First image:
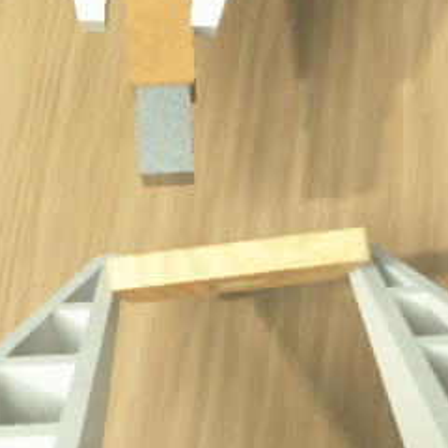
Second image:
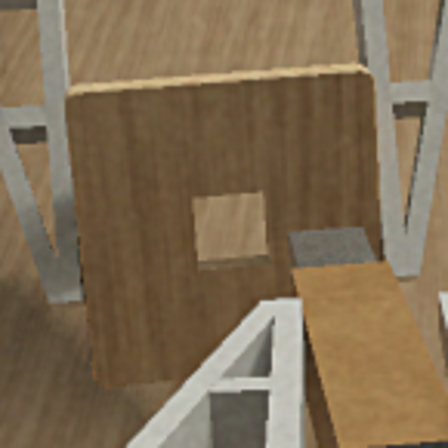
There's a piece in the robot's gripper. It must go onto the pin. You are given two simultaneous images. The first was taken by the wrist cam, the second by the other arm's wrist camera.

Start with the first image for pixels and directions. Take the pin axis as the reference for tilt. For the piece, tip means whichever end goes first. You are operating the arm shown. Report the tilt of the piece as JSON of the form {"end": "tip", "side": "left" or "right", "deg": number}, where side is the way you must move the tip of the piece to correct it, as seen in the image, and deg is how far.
{"end": "tip", "side": "right", "deg": 4}
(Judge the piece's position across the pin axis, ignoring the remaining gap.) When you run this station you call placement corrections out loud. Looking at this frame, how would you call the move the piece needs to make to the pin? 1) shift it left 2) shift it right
1
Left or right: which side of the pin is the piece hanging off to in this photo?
right
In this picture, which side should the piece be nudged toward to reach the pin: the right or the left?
It should be nudged toward the left.
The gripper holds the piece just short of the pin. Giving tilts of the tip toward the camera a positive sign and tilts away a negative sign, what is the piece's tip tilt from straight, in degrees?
+5°
